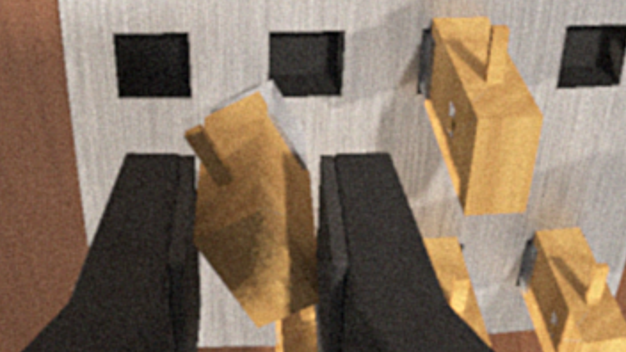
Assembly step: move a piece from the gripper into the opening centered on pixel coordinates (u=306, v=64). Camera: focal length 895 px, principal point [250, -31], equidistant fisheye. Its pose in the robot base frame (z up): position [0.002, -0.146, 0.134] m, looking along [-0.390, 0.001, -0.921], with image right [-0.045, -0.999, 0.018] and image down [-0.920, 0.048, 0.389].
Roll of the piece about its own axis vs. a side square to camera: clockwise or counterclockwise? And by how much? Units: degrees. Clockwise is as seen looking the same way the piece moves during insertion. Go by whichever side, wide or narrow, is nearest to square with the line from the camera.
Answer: Counterclockwise, 29 degrees
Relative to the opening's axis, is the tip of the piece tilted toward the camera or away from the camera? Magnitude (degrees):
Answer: Away, 3 degrees
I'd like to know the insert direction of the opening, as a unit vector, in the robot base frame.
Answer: [0.00, 0.00, -1.00]
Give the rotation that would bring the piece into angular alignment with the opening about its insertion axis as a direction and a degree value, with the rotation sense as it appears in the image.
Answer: clockwise 29 deg
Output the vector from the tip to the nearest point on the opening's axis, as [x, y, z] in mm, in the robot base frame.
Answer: [5.1, -7.6, 0.0]
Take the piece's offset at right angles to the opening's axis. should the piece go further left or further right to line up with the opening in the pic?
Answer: further right
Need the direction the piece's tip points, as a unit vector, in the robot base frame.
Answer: [-0.06, -0.02, -1.00]
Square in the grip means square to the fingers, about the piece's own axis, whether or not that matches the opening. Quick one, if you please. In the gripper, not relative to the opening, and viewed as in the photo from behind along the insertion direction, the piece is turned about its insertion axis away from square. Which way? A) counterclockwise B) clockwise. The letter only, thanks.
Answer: A
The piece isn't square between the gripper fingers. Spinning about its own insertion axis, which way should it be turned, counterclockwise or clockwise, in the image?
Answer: clockwise
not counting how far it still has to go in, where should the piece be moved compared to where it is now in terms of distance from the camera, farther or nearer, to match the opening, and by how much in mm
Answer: nearer, 4.7 mm
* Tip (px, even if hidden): [258, 119]
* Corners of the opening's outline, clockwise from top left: [268, 31], [345, 30], [342, 96], [267, 97]
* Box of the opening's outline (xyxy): [267, 30, 345, 97]
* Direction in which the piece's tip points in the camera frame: [0.01, -0.34, 0.94]
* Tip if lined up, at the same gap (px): [309, 87]
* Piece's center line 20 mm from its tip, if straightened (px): [262, 203]
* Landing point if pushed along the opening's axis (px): [257, 96]
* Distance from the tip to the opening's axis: 9.2 mm
